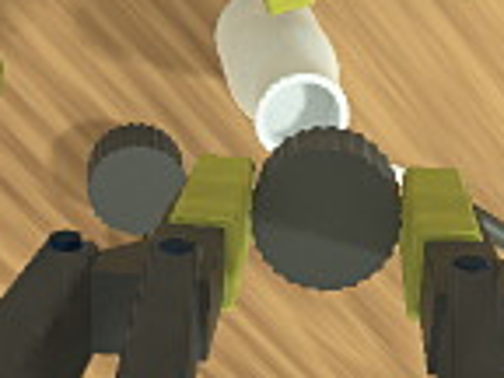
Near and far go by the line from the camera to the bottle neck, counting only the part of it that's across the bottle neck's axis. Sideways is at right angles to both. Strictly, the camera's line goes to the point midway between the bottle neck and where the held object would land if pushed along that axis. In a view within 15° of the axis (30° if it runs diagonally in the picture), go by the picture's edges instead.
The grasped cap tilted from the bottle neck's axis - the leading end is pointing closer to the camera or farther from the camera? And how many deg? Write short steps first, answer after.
Leading end at (327, 194)
10 mm back along its center line: (326, 212)
If it were straight, that would be at (338, 220)
The difference has a component of 10.9 px closer to the camera
At about 4.88 px/mm, that's 10.9 / 4.88 = 2.2 mm
Its back end leans asin(2.2 / 10) = 13° that way, so its leading end points farther from the camera
Answer: Farther, 13°
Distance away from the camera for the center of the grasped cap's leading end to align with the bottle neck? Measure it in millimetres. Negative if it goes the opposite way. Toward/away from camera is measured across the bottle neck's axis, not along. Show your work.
Leading end at (327, 194), bottle neck at (302, 118)
Gap along the axis ≈ 40.9 mm
Pushed straight on, it lands at (291, 108)
Its miss has a component of 13.3 px closer to the camera
Scale that way ≈ 4.16 px/mm
Offset = 13.3 / 4.16 = 3.2 mm
Answer: 3.2
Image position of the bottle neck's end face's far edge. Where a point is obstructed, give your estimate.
(318, 156)
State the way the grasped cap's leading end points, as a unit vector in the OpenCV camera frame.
[0.02, -0.21, 0.98]
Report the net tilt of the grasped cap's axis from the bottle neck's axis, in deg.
15°
